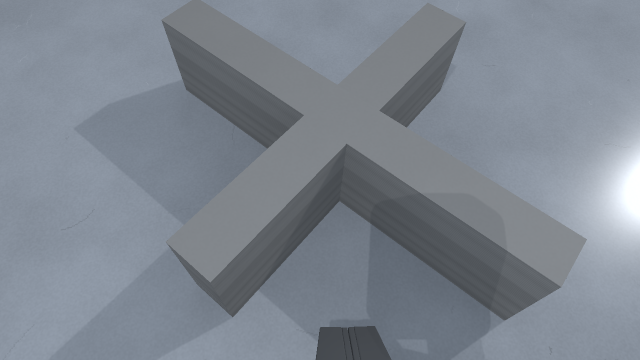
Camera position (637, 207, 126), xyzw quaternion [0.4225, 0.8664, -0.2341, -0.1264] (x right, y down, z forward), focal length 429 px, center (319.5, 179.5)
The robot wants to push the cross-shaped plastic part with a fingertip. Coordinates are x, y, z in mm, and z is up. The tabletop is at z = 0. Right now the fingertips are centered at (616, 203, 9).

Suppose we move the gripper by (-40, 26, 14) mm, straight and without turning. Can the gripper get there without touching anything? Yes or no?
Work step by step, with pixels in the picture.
Path of the gripper's tip: (347, 350) to (529, 275)
Height above the table: 9 mm to 23 mm
After 35 mm, a finger hits the cross-shaped plastic part at (504, 273).
Answer: No

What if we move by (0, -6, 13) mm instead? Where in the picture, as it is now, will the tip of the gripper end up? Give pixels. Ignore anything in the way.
(330, 323)

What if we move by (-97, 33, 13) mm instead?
(627, 145)
